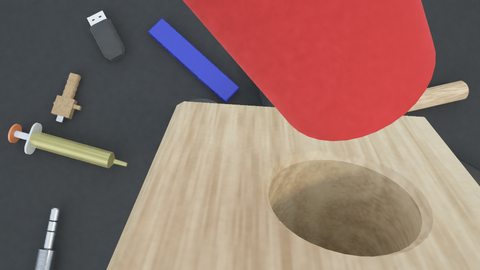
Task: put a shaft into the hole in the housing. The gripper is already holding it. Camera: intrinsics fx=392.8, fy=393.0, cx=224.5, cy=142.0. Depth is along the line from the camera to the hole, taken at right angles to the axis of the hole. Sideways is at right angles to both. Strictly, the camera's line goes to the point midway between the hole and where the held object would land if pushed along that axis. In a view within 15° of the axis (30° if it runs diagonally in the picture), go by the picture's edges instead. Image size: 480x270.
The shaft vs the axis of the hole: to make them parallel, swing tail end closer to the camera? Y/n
no
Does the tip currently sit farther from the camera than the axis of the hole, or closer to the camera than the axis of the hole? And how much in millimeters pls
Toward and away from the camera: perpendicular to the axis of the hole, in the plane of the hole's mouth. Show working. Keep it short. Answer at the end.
Tip at (353, 81), hole at (343, 194)
Gap along the axis ≈ 15.3 mm
Pushed straight in, it lands at (330, 188)
Its miss has a component of 2.7 px farther from the camera
Scale that way ≈ 4.36 px/mm
Offset = 2.7 / 4.36 = 0.6 mm
Answer: farther, 0.6 mm
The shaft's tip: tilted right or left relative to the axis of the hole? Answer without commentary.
right
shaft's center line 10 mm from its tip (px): (320, 21)
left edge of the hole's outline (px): (271, 176)
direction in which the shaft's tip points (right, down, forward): [0.55, 0.47, 0.69]
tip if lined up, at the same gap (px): (369, 85)
